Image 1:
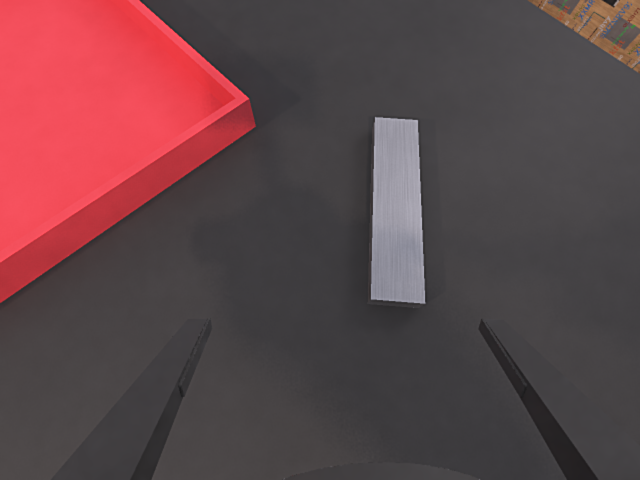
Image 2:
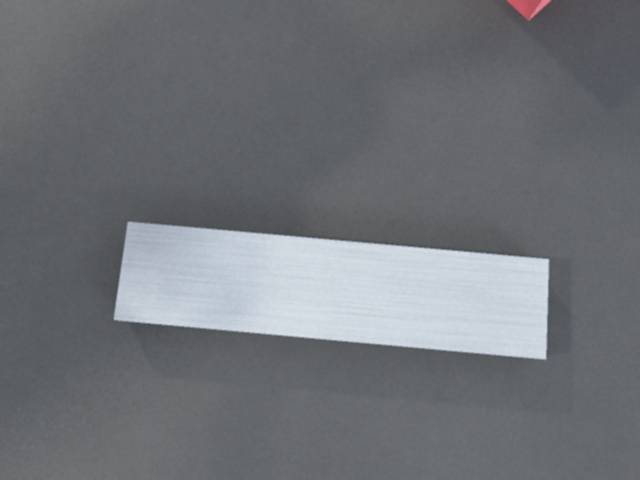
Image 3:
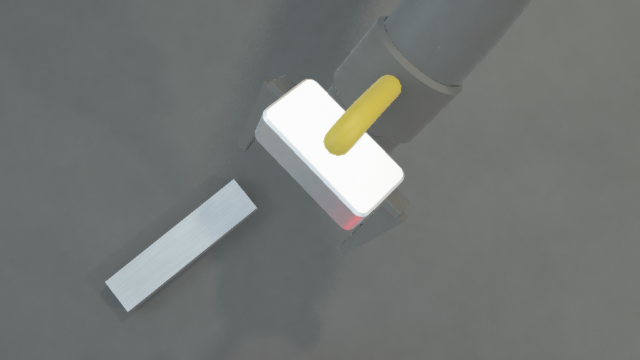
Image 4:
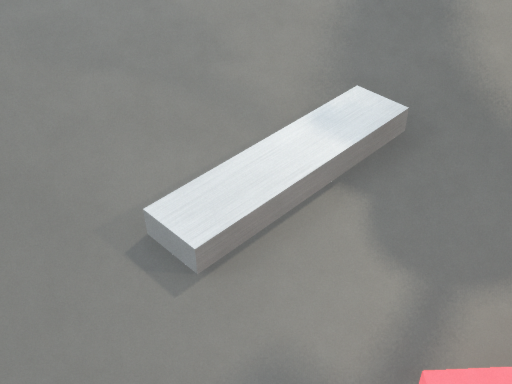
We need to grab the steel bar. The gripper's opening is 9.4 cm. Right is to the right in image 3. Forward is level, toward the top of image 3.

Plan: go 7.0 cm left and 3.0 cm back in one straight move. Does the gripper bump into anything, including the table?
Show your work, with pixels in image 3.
Path of the gripper's tip: [291, 198] to [191, 240]
Height above the table: 7.9 cm to 7.9 cm
Nothing is in the way.
Answer: No.
